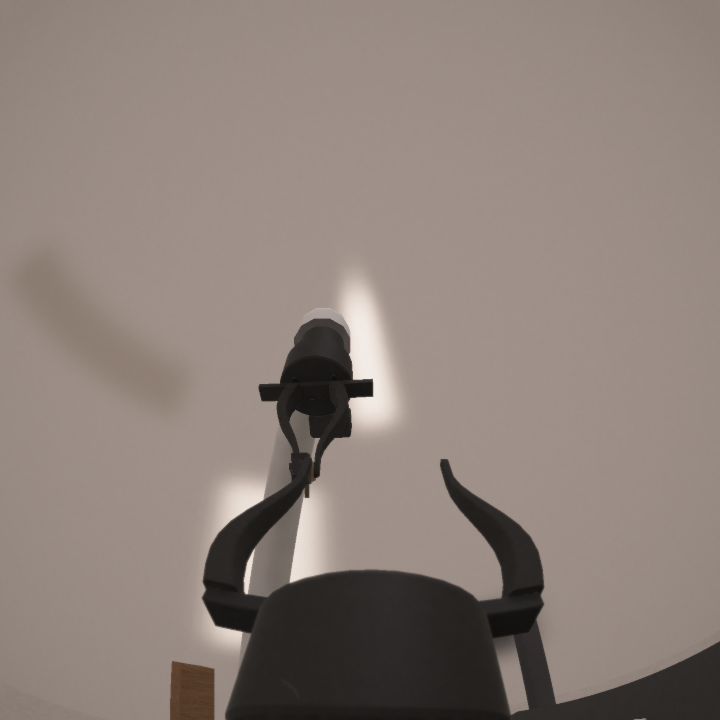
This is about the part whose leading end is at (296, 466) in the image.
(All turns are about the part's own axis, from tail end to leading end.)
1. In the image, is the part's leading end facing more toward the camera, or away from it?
toward
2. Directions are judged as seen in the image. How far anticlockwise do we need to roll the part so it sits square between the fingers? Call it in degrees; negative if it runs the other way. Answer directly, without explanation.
0
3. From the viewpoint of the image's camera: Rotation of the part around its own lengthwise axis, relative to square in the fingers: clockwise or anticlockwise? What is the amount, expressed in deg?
0°
